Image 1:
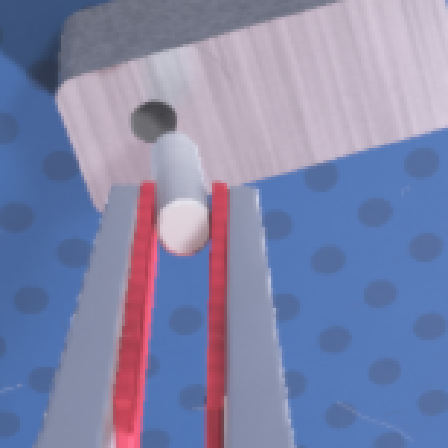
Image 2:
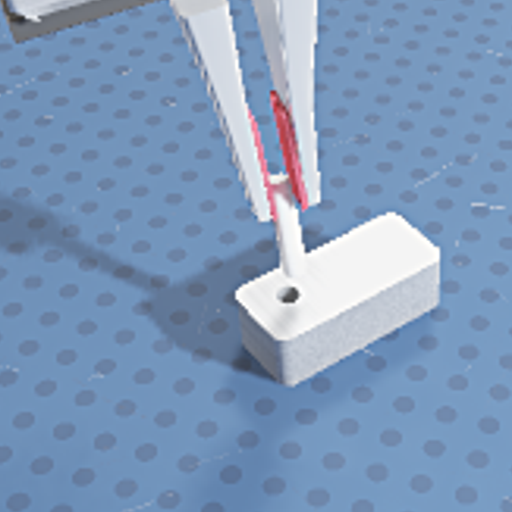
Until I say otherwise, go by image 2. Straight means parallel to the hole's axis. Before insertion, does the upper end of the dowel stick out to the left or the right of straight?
left

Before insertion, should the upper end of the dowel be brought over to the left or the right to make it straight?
right

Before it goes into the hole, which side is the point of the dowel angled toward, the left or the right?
It's angled toward the right.

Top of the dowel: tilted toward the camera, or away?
Away

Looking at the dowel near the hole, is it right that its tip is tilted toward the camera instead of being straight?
Yes

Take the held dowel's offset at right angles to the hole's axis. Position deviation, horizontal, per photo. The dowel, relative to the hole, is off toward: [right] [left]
Right

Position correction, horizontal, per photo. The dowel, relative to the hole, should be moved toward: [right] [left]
Left
